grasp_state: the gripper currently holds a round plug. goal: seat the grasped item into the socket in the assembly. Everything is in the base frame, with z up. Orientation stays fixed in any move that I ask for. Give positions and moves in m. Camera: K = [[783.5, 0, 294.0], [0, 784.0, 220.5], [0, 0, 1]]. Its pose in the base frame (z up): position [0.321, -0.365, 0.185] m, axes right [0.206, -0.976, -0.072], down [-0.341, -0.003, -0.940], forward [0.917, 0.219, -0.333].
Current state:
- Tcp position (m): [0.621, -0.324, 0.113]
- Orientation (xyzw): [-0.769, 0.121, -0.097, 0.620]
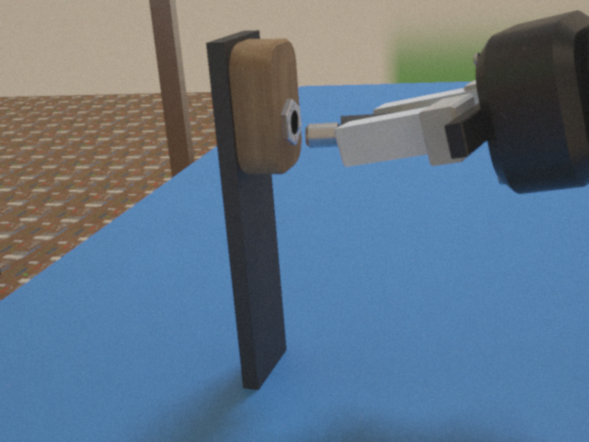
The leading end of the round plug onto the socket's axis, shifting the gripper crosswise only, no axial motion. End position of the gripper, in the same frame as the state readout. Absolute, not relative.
[0.633, -0.326, 0.116]
